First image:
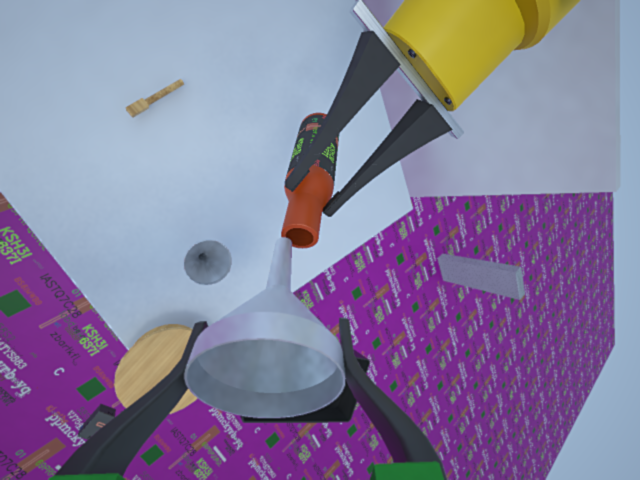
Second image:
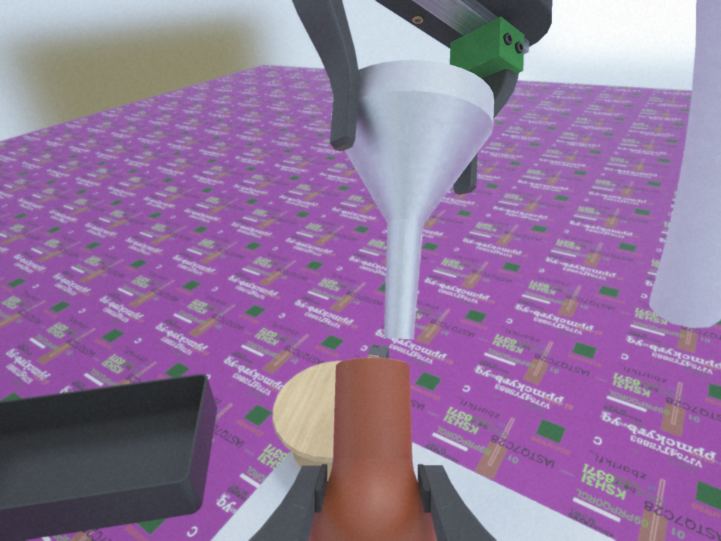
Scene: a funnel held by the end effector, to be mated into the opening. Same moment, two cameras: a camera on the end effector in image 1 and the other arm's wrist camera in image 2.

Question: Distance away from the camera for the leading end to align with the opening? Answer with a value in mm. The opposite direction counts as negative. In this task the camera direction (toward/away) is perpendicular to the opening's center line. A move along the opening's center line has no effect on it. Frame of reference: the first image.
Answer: +3
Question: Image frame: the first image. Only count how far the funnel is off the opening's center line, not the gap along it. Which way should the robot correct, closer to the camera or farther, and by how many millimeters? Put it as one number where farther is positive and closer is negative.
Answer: +3 mm
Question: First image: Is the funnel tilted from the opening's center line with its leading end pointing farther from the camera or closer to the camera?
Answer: Farther
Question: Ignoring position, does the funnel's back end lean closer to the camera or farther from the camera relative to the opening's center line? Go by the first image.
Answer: Closer
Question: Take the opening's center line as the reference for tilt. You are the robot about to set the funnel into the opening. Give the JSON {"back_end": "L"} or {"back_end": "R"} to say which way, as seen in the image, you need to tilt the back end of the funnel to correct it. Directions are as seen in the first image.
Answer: {"back_end": "L"}
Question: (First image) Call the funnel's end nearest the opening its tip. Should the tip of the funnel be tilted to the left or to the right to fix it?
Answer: The tip should be tilted to the right.
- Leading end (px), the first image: (283, 244)
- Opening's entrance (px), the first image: (299, 237)
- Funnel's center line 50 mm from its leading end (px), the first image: (275, 309)
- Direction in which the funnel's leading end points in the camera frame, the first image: [-0.03, -0.60, 0.80]
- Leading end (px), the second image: (398, 338)
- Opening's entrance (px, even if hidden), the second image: (372, 365)
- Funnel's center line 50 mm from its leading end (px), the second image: (406, 196)
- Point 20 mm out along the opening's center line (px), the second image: (372, 308)
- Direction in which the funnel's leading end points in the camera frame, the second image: [-0.07, 0.99, -0.13]
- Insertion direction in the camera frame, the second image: [-0.01, 0.92, -0.39]
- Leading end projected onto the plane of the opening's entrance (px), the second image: (399, 367)
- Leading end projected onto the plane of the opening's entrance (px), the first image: (286, 231)
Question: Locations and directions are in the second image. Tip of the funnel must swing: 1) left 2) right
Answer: 2
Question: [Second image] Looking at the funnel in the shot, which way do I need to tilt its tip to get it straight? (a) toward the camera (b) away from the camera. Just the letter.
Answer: a
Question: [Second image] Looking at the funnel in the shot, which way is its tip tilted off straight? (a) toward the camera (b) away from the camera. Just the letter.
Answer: b
